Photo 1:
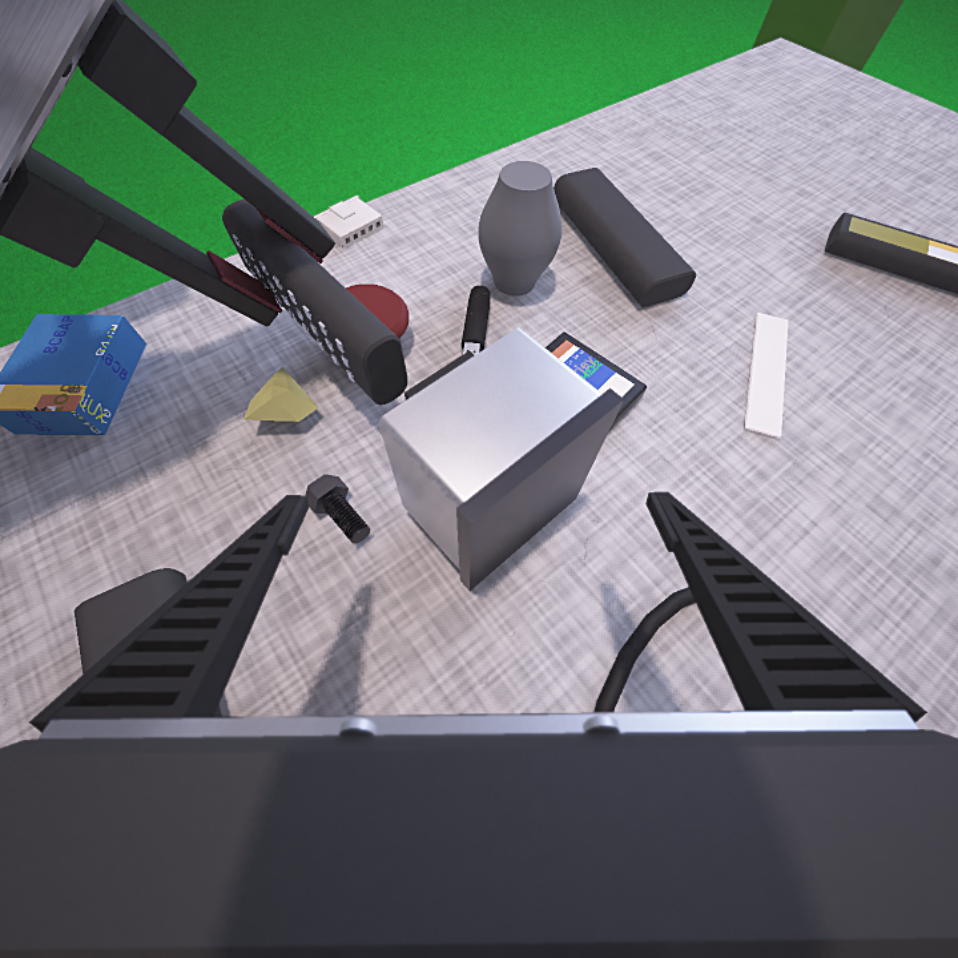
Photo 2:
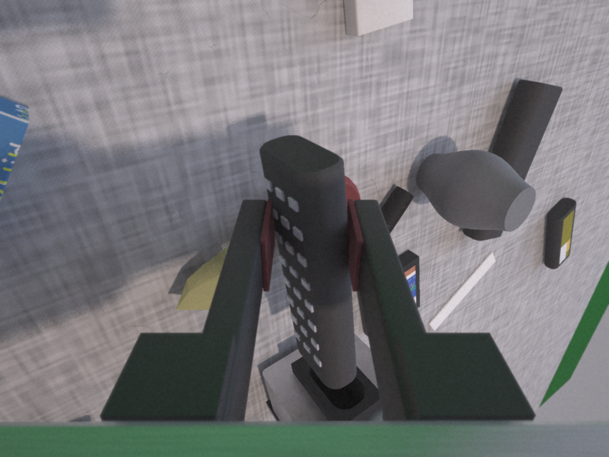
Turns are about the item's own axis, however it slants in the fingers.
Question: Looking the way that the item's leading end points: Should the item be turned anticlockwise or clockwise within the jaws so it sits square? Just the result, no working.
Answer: Clockwise

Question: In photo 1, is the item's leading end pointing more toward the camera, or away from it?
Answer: Toward

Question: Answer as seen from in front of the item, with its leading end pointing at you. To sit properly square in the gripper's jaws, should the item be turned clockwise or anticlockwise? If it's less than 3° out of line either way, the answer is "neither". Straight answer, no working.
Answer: Anticlockwise

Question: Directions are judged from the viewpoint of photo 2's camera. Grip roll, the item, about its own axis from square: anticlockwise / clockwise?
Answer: Anticlockwise

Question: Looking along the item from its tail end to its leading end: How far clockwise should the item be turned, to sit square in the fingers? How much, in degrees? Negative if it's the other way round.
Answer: 32
